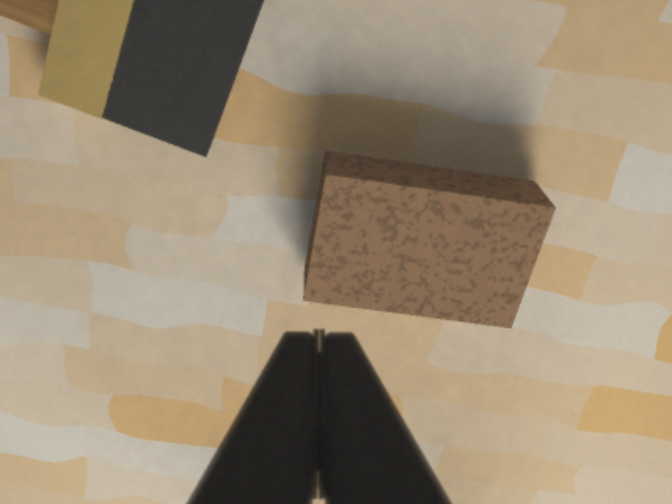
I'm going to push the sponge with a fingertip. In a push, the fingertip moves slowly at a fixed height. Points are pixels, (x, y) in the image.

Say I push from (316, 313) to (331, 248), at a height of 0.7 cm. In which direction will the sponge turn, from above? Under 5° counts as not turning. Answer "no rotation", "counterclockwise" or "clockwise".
clockwise
